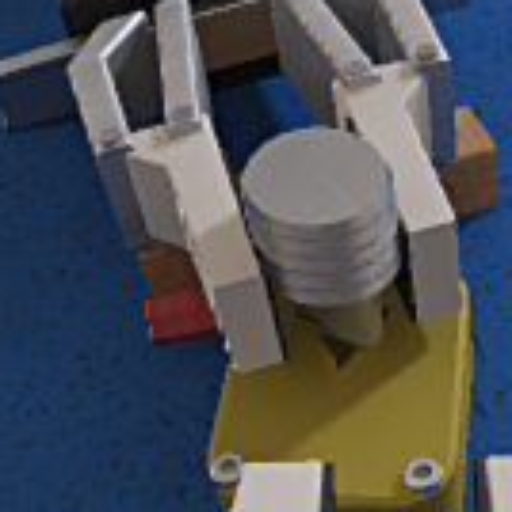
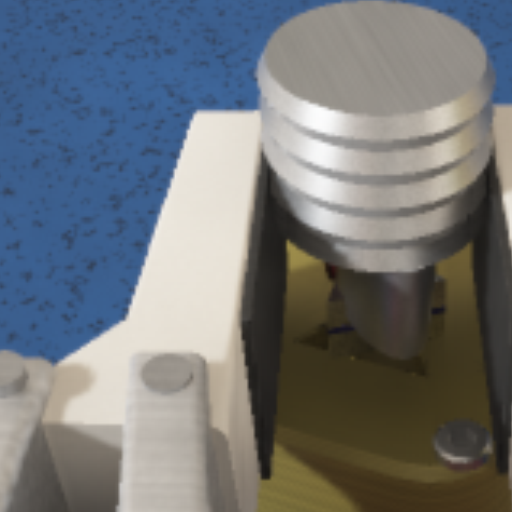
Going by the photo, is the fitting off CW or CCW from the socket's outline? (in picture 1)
It's off 38° CCW.
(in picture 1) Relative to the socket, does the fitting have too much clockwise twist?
No.
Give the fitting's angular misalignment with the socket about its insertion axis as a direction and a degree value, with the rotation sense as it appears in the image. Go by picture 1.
anticlockwise 38 deg
